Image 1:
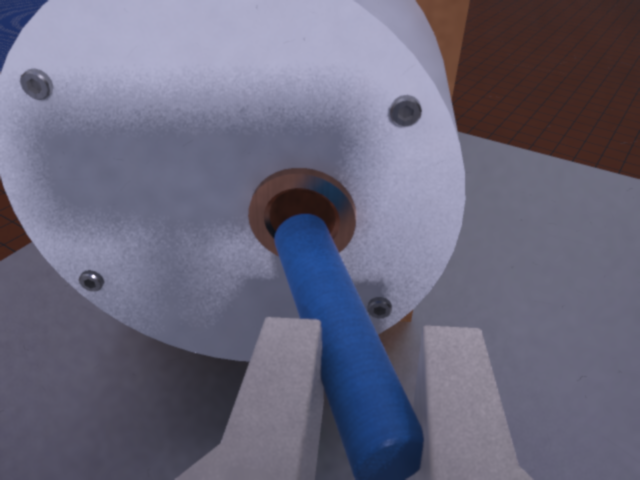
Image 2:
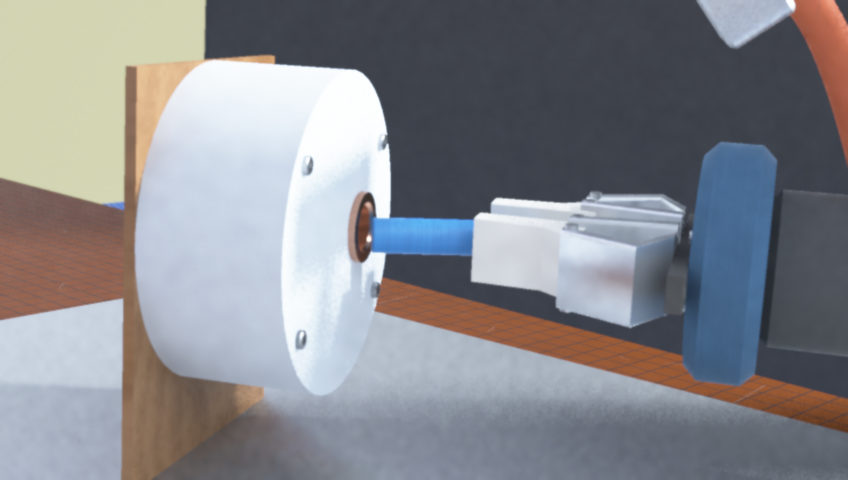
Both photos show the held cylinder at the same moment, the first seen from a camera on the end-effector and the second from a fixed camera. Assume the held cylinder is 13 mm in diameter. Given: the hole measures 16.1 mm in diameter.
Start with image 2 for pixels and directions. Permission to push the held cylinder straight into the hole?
Not yet. Tilt the held cylinder's tail end 4 deg down in the image and 20 deg closer to the camera, pivoting on its tip. Move the held cylinder 2.6 mm up in the image. Then push it straight in.
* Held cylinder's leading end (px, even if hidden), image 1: (300, 235)
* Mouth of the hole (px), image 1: (301, 220)
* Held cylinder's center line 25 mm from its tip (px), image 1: (329, 305)
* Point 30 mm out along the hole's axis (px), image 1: (282, 307)
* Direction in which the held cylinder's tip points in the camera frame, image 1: [-0.26, -0.59, 0.77]
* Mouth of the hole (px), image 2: (365, 227)
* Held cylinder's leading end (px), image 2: (371, 235)
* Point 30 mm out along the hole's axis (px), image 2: (445, 235)
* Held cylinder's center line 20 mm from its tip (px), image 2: (426, 236)
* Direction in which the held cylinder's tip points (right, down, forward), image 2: [-1.00, -0.03, -0.09]
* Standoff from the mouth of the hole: 2.2 mm
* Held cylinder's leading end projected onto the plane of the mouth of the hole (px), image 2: (365, 234)
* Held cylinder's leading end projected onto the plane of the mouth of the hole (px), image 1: (301, 229)
